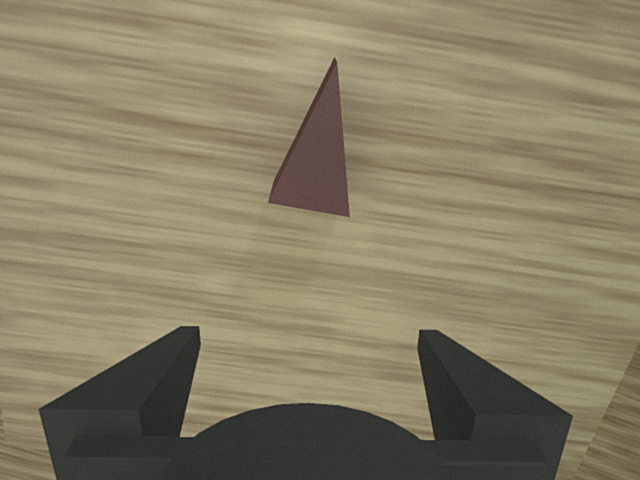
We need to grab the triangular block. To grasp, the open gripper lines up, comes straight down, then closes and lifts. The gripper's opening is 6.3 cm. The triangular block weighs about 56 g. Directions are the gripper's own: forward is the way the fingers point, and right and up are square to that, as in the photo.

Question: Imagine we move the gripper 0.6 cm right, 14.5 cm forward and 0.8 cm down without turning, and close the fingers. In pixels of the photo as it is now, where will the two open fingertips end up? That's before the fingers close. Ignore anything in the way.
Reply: (265, 198) and (378, 201)

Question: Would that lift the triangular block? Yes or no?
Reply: Yes

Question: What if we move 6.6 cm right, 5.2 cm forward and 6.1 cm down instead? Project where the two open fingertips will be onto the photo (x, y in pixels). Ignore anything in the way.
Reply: (387, 387) and (532, 389)

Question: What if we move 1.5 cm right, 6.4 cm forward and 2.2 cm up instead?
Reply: (269, 192) and (430, 196)
